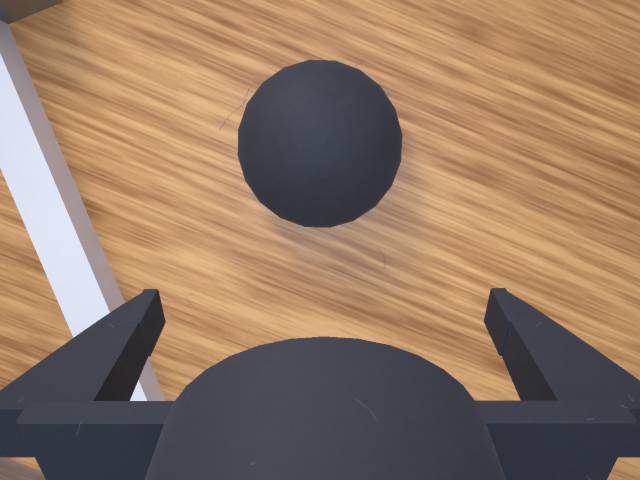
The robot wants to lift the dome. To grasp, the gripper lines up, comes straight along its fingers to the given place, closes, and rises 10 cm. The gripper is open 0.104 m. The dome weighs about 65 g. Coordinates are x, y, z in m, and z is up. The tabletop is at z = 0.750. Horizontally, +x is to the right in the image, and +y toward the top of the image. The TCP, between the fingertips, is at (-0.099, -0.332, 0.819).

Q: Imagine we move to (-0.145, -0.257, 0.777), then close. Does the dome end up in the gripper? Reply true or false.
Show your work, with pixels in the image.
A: Open fingertips: (78, 96) and (339, 94)
Their height above the table: 0.027 m
Way in: a finger hits the dome at (342, 119).
Answer: false

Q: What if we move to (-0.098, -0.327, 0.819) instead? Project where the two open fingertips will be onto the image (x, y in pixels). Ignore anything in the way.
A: (165, 289) and (490, 288)

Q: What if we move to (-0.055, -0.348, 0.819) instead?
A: (298, 356) and (620, 355)

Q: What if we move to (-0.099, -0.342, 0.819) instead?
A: (163, 336) and (485, 335)

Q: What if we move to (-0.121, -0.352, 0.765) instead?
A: (156, 322) and (391, 322)
